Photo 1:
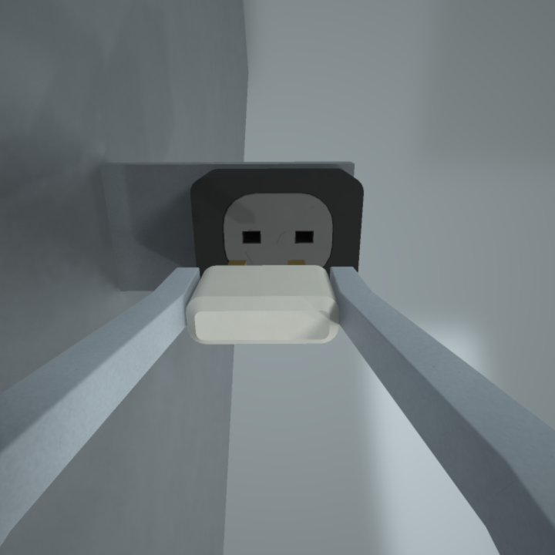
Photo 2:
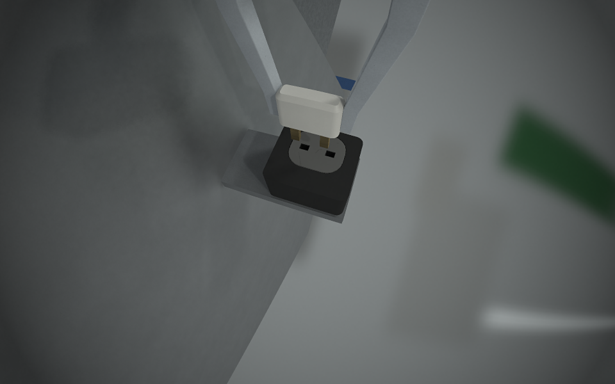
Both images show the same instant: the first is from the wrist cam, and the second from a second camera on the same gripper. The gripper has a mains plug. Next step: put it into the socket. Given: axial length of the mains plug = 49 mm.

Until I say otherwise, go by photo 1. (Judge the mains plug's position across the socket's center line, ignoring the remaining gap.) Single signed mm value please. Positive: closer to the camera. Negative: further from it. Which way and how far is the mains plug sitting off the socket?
-6.0
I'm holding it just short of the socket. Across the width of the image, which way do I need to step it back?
To the right.
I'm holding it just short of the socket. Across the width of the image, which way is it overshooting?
To the left.
